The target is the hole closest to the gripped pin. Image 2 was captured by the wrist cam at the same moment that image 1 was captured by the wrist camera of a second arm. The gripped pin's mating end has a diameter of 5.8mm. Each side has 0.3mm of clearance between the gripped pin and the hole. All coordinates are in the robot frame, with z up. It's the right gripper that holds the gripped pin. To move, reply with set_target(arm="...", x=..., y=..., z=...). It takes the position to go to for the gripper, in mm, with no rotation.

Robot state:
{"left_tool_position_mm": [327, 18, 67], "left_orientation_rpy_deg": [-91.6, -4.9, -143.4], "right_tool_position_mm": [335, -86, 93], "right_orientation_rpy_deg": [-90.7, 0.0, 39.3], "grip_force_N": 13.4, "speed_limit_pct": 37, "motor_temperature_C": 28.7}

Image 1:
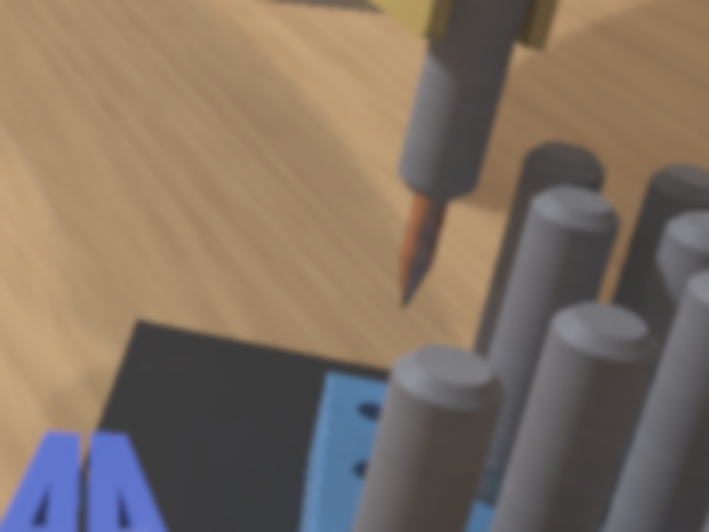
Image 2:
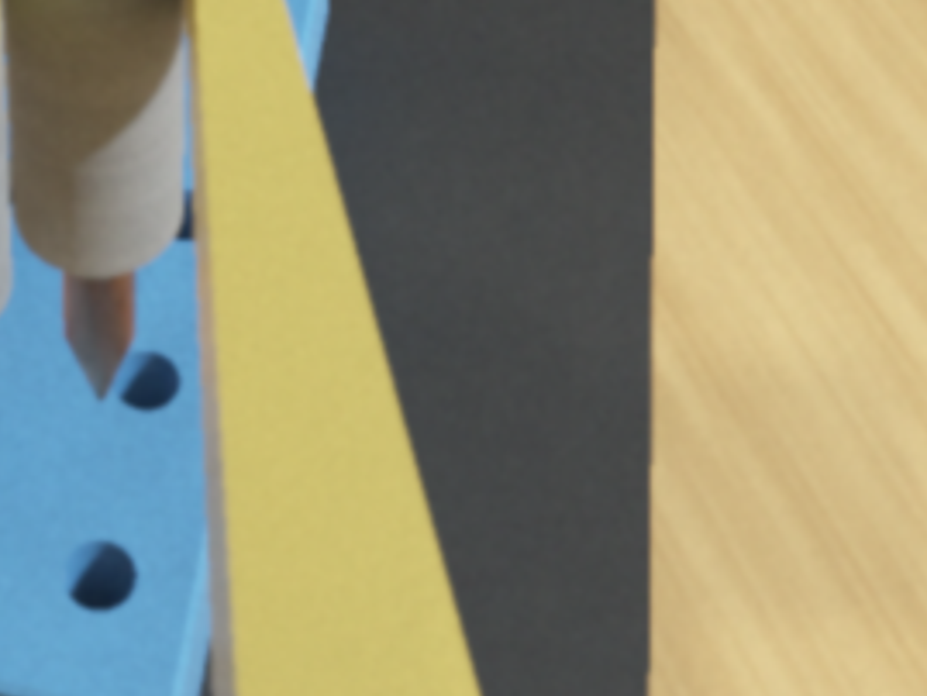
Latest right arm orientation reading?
[-90.7, 0.0, 39.3]
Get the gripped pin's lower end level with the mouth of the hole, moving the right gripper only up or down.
set_target(arm="right", x=335, y=-86, z=71)
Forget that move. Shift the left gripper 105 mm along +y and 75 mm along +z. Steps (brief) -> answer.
Now at [327, 18, 67]
Move by [0, 105, 75]
x: 327 + 0 = 327
y: 18 + 105 = 123
z: 67 + 75 = 142
=> set_target(arm="left", x=327, y=123, z=142)
